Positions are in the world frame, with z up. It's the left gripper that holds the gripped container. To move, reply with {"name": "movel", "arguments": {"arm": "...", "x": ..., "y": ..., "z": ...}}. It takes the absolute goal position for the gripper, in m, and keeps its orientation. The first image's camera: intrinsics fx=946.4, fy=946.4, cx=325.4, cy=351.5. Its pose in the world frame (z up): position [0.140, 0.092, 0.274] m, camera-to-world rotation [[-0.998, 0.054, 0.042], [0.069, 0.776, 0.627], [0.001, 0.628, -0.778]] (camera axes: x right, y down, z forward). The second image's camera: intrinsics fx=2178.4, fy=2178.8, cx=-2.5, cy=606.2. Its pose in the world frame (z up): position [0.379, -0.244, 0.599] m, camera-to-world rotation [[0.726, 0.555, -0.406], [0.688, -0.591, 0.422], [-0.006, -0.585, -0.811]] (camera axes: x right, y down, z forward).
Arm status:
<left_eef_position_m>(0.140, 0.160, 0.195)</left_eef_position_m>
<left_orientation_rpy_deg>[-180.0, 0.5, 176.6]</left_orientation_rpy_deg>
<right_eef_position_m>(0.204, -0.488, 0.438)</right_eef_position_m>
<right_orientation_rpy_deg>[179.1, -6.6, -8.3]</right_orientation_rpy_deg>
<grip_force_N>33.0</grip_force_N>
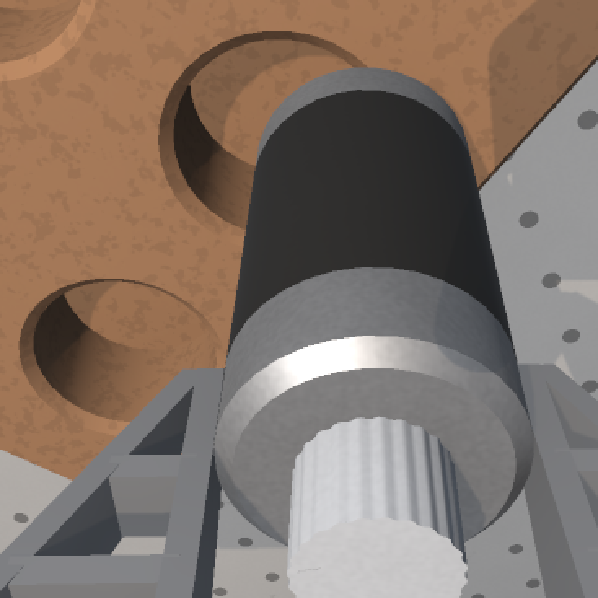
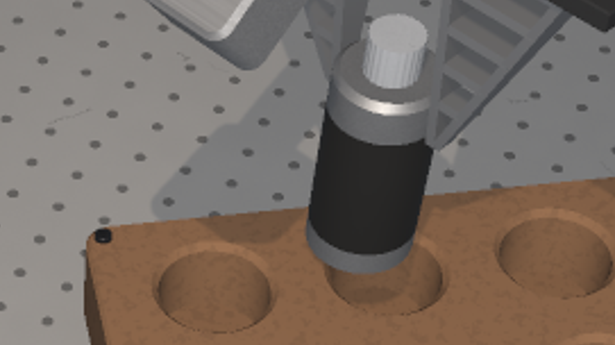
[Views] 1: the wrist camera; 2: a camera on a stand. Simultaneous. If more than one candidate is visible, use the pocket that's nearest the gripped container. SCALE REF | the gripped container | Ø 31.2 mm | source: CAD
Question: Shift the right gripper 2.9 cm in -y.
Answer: {"name": "movel", "arguments": {"arm": "right", "x": 0.204, "y": -0.517, "z": 0.438}}
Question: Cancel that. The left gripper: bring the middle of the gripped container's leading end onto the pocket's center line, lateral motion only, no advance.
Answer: {"name": "movel", "arguments": {"arm": "left", "x": 0.152, "y": 0.158, "z": 0.195}}
